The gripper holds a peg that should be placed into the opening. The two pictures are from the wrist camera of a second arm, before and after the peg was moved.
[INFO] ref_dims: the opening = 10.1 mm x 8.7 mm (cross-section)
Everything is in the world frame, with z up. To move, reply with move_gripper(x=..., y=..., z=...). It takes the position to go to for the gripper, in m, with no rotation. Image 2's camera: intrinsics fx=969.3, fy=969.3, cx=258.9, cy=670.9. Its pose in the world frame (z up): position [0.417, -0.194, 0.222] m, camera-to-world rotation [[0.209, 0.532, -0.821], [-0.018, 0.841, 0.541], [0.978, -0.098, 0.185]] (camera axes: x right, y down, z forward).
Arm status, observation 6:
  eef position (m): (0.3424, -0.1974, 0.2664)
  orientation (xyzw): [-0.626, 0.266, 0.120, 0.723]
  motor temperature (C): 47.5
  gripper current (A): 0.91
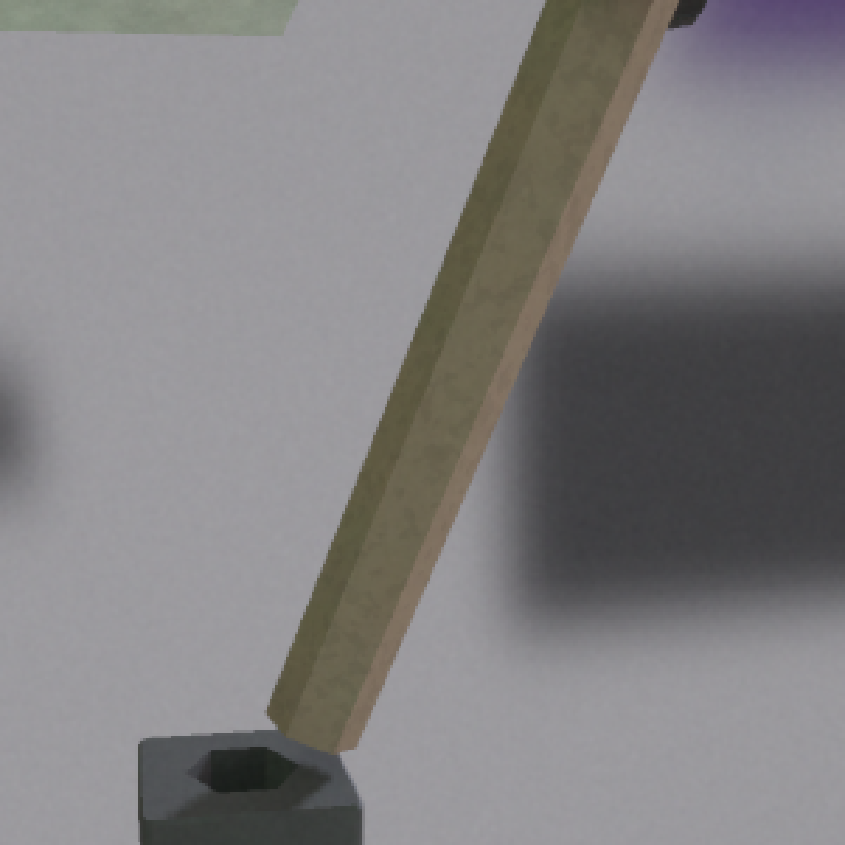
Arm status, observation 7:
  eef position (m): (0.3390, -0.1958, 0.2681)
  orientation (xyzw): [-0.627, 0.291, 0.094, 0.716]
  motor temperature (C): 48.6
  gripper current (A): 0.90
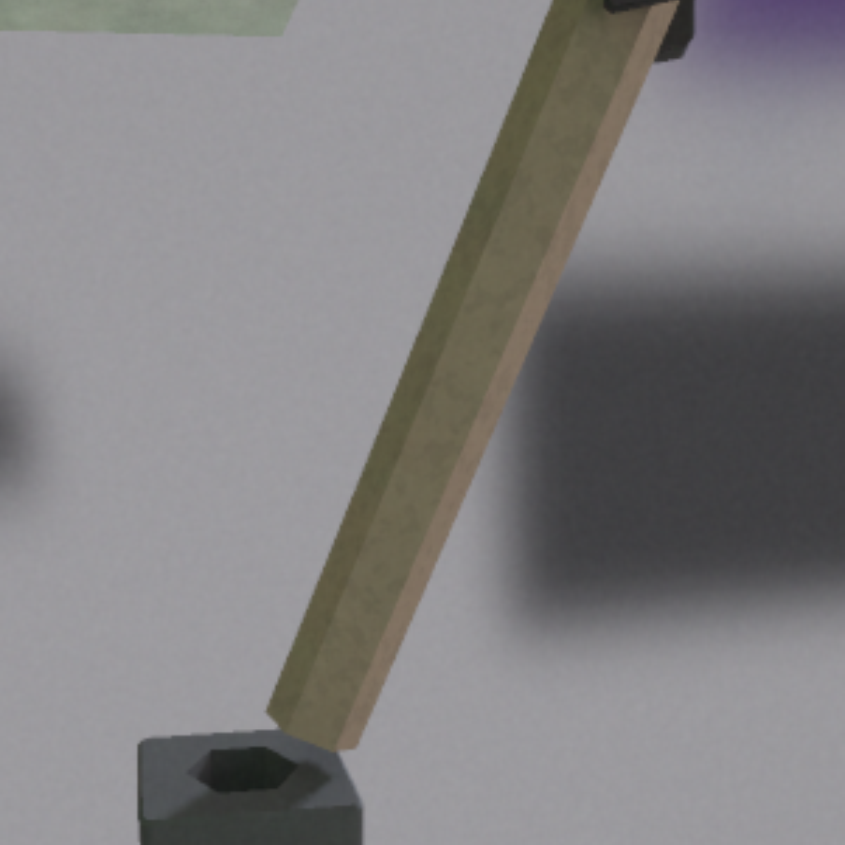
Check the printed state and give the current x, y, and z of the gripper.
(0.3390, -0.1958, 0.2681)
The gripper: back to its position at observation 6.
move_gripper(x=0.3424, y=-0.1974, z=0.2664)
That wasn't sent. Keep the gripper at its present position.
move_gripper(x=0.3390, y=-0.1958, z=0.2681)
